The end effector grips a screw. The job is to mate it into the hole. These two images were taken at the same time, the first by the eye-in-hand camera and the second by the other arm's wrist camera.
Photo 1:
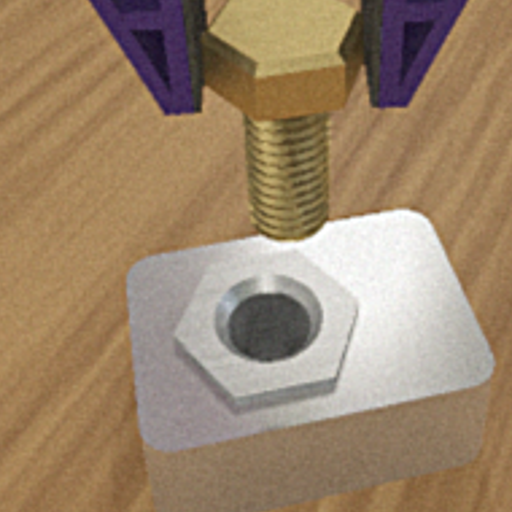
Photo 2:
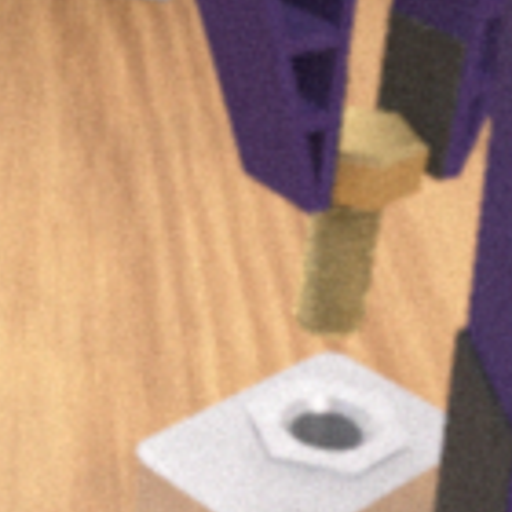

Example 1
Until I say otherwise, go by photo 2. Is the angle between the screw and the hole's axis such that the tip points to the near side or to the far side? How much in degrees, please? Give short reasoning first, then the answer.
If it were straight, the screw would be seen about 60° from end-on
It's seen about 60° from end-on
Its upper end leans 60 - 60 = 0°
=> 0°
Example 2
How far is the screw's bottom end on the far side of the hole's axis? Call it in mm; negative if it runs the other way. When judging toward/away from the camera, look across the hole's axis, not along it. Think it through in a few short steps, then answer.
Photo 2: tip at (328, 322), hole at (328, 422)
Photo 1: tip at (289, 216), hole at (268, 316)
Let g be the gap along the axis, d the offset away from photo 2's camera, and s the offset to the right in photo 2
s ≈ -2.8 mm
In photo 2 it looks 16.5 mm out along the axis: 0.83 g + 0.56 d = 16.5
In photo 1 it looks 13.7 mm out along the axis: 0.63 g - 0.55 d + 0.54 s = 13.7
Solving: g = 21.7 mm, d = -2.8 mm
=> -2.8
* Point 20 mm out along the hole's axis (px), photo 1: (263, 226)
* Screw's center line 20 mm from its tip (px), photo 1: (286, 107)
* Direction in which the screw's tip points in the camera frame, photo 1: [0.02, 0.83, 0.55]
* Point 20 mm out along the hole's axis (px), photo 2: (344, 326)
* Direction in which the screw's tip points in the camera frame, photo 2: [-0.05, 0.76, 0.65]
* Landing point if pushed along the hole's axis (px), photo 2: (311, 428)
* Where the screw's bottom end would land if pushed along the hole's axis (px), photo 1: (292, 315)
